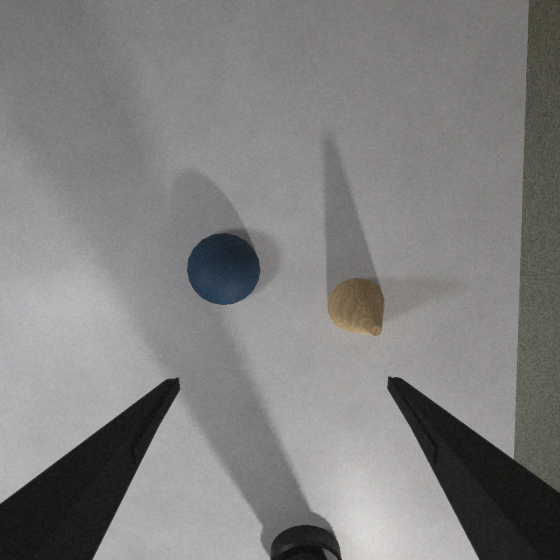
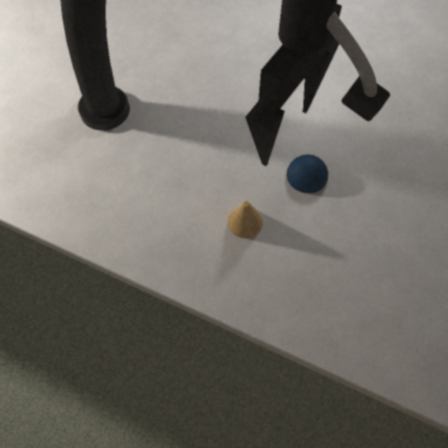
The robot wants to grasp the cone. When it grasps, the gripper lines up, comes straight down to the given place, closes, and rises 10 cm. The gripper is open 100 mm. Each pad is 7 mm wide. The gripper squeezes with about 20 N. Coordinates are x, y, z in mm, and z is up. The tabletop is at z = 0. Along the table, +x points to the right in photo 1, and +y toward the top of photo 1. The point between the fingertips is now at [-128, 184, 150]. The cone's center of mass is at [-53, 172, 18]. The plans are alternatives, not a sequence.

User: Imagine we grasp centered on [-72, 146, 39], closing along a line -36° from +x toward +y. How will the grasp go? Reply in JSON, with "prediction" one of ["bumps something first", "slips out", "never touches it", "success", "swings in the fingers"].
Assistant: {"prediction": "never touches it"}

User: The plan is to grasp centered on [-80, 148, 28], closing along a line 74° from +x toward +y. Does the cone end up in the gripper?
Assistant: No.

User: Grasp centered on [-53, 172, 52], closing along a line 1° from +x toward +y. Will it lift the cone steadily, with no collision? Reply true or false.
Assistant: true

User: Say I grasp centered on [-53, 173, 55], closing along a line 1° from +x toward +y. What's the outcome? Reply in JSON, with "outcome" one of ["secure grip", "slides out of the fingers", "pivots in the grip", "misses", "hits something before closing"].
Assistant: {"outcome": "secure grip"}

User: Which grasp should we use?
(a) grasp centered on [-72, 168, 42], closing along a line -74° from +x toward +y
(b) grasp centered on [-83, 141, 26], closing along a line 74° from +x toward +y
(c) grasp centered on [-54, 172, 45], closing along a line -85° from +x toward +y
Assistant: (c)
